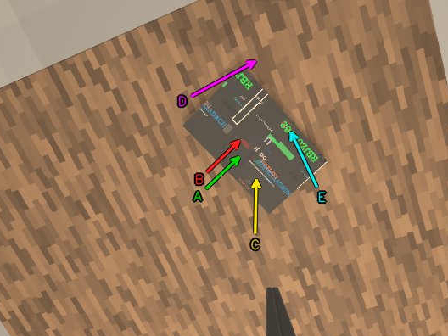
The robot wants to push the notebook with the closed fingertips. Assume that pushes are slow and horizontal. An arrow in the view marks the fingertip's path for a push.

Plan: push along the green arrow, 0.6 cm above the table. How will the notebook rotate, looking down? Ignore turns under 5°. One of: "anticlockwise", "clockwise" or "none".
none
